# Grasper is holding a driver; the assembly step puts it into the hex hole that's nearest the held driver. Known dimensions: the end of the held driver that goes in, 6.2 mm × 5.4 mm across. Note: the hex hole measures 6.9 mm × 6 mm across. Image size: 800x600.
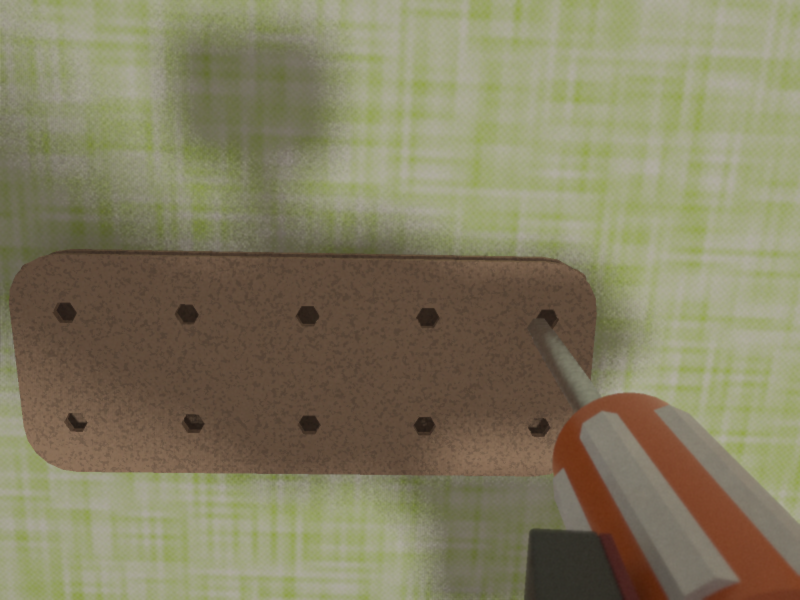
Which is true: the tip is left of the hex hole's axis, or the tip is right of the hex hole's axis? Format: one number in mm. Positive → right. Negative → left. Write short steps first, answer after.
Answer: Tip at (537, 327), hex hole at (547, 319)
Gap along the axis ≈ 6.2 mm
Pushed straight in, it lands at (533, 321)
Its miss has a component of 13.7 px left
Scale that way ≈ 3.48 px/mm
Offset = 13.7 / 3.48 = 3.9 mm
Answer: -3.9
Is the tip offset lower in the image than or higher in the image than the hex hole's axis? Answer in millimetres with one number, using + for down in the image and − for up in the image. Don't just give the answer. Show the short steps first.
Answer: Tip at (537, 327), hex hole at (547, 319)
Gap along the axis ≈ 6.2 mm
Pushed straight in, it lands at (533, 321)
Its miss has a component of 1.9 px down in the image
Scale that way ≈ 3.37 px/mm
Offset = 1.9 / 3.37 = 0.6 mm
Answer: 0.6
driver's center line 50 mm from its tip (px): (581, 394)
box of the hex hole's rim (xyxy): [535, 309, 558, 329]
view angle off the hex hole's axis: 20°
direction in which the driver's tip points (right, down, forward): [0.02, -0.24, 0.97]
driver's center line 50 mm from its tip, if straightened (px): (590, 394)
